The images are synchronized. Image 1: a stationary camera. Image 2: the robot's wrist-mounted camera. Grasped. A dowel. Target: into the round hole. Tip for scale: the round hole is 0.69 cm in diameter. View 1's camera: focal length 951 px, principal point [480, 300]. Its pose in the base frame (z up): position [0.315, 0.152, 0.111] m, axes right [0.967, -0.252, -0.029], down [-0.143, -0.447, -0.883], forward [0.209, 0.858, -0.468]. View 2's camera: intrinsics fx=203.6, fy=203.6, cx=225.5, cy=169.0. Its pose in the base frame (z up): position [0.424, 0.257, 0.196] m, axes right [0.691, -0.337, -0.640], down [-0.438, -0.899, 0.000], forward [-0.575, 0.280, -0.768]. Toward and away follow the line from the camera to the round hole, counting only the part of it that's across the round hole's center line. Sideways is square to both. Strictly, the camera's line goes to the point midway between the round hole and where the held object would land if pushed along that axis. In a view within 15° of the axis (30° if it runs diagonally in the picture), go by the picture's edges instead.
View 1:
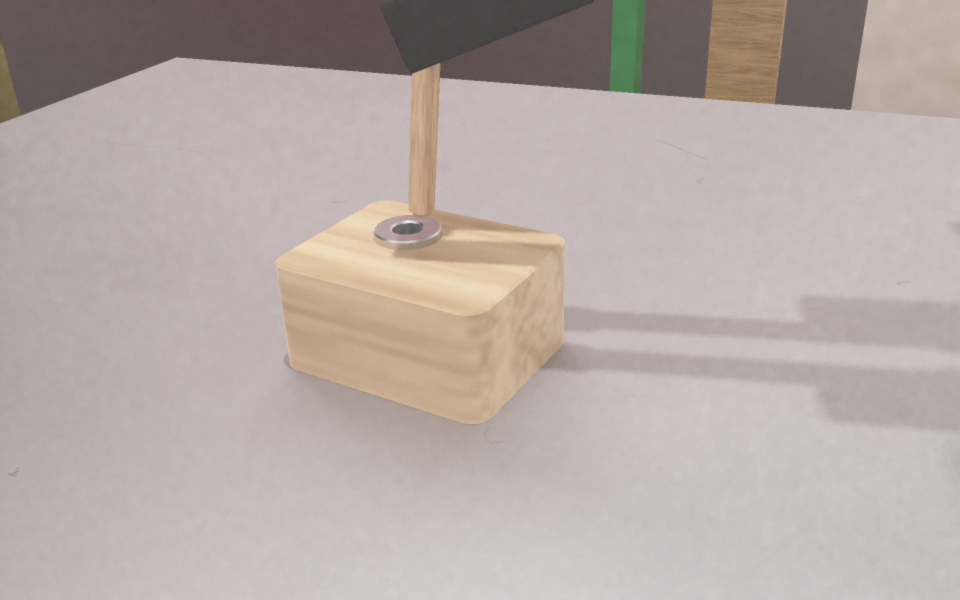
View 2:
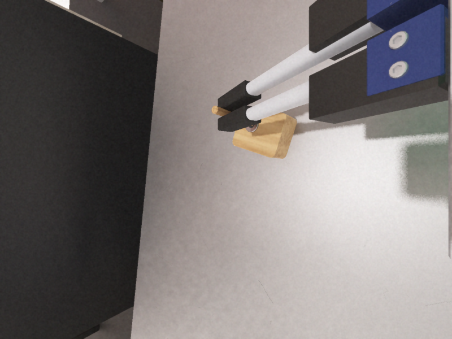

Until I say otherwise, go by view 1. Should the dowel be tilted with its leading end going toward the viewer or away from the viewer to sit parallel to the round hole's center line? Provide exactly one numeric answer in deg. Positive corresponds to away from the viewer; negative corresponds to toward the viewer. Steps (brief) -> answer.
If it were straight, the dowel would be seen about 67° from end-on
It's seen about 65° from end-on
Its back end leans 67 - 65 = 2° toward the viewer, so its leading end points away from the viewer
Answer: -2
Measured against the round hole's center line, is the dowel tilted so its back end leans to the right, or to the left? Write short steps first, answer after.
Leading end at [421, 212]
20 mm back along its center line: [424, 125]
If it were straight, that would be at [415, 124]
The difference has a component of 8.4 px to the right
At about 4.81 px/mm, that's 8.4 / 4.81 = 1.7 mm
Its back end leans asin(1.7 / 20) = 5° that way, so its leading end points to the left
Answer: Right
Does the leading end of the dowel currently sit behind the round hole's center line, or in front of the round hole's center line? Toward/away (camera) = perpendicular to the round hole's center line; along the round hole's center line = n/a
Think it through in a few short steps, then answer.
View 1: leading end at [421, 212], round hole at [407, 227]
View 2: leading end at [251, 123], round hole at [251, 124]
Let g be the gap along the axis, d the offset away from view 1's camera, and s the offset to the right in view 1
s ≈ 3.2 mm
In view 1 it looks 3.0 mm out along the axis: 0.92 g + 0.4 d = 3.0
In view 2 it looks -1.2 mm across the axis (down is positive): -0.78 d - 0.62 s = -1.2
Solving: g = 3.7 mm, d = -1.0 mm
Answer: In front
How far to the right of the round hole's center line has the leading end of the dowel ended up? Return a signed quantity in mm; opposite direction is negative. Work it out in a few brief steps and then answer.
Leading end at [421, 212], round hole at [407, 227]
Gap along the axis ≈ 3.7 mm
Pushed straight in, it lands at [422, 228]
Its miss has a component of 14.7 px to the right
Scale that way ≈ 4.54 px/mm
Offset = 14.7 / 4.54 = 3.2 mm
Answer: 3.2
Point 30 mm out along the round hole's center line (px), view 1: [398, 93]
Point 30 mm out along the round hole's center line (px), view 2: [232, 118]
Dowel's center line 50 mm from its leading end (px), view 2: [221, 112]
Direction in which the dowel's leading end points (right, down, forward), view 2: [0.56, -0.02, 0.83]
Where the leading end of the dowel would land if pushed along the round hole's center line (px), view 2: [254, 123]
